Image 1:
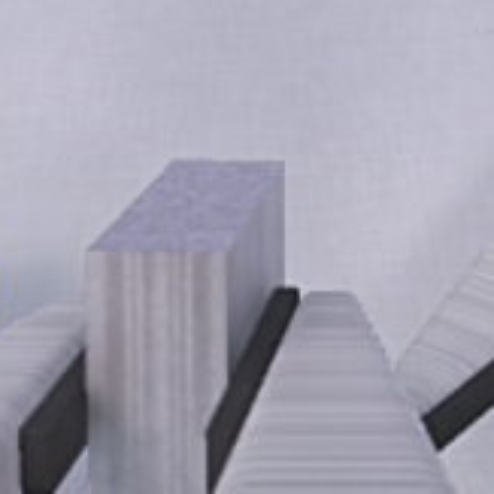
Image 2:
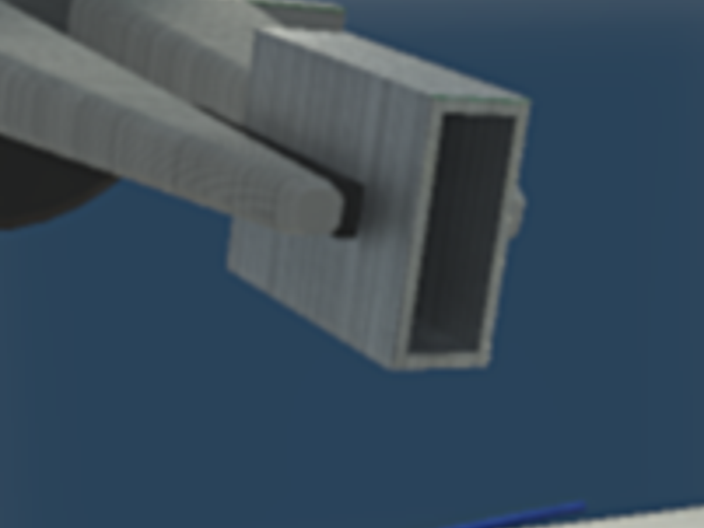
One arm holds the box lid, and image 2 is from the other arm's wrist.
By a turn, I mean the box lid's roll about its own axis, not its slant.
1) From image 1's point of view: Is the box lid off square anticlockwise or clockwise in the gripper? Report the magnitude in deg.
Clockwise, 1°
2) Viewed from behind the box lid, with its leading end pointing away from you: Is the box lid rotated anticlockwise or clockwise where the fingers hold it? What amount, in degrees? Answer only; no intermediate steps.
Clockwise, 1°
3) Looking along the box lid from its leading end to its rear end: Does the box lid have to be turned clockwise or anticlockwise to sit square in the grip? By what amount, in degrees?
Clockwise, 1°
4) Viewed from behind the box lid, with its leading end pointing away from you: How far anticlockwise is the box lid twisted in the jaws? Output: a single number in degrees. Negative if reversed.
-1
